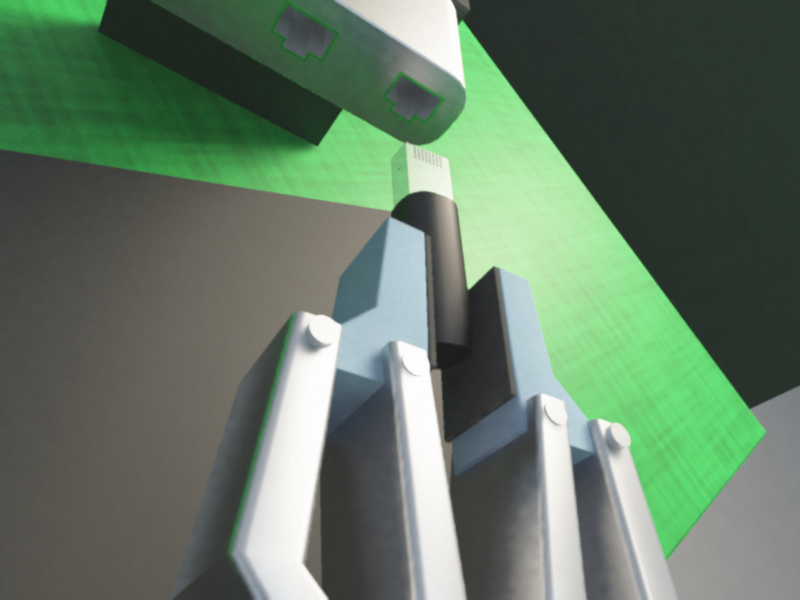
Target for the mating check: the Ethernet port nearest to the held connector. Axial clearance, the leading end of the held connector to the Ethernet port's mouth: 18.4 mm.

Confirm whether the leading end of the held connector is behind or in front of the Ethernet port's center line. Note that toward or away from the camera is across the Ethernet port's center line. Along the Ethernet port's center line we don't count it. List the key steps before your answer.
Tip at (419, 158), Ethernet port at (413, 98)
Gap along the axis ≈ 18.4 mm
Pushed straight in, it lands at (417, 113)
Its miss has a component of 15.6 px away from the viewer
Scale that way ≈ 3.58 px/mm
Offset = 15.6 / 3.58 = 4.4 mm
=> behind
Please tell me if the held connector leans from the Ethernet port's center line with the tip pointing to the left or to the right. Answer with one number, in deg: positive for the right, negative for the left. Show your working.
Tip at (419, 158)
30 mm back along its center line: (429, 268)
If it were straight, that would be at (422, 250)
The difference has a component of 6.6 px to the right
At about 4.91 px/mm, that's 6.6 / 4.91 = 1.3 mm
Its back end leans asin(1.3 / 30) = 2° that way, so its tip points to the left
=> -2
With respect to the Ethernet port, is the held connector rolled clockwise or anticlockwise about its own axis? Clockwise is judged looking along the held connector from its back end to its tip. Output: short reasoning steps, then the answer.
Across its tip, its midline runs from (398, 150) to (439, 166)
Matched to the Ethernet port, that would run from (398, 149) to (439, 167)
So it's rolled about 2° anticlockwise
=> anticlockwise
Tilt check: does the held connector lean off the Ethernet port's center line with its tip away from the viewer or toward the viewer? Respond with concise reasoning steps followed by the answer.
If it were straight, the held connector would be seen about 37° from end-on
It's seen about 48° from end-on
Its back end leans 48 - 37 = 11° away from the viewer, so its tip points toward the viewer
=> toward
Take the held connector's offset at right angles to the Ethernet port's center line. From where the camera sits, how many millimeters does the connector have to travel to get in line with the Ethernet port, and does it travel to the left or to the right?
0.9 mm, to the left
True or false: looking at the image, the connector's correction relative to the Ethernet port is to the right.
False
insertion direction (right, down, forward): [0.00, -0.76, 0.65]
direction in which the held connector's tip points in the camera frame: [-0.05, -0.87, 0.49]
